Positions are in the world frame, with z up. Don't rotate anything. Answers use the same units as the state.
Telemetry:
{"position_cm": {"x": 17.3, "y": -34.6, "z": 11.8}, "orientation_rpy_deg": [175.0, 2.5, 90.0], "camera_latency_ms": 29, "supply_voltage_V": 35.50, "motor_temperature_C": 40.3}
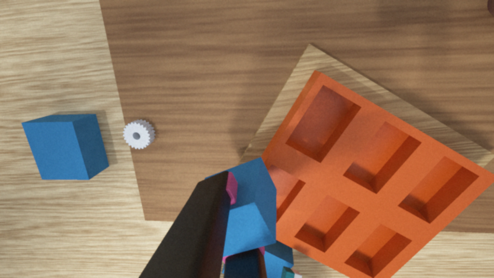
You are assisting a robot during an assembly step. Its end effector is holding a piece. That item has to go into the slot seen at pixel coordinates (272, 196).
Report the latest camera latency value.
29 ms
